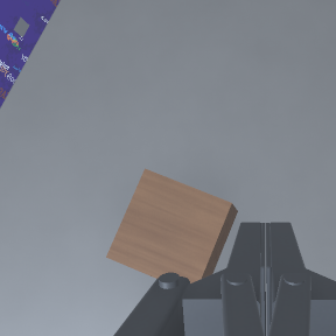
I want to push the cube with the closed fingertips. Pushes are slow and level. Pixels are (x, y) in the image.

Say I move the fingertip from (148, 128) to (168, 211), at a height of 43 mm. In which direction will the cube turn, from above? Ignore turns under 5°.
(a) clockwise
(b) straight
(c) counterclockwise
c
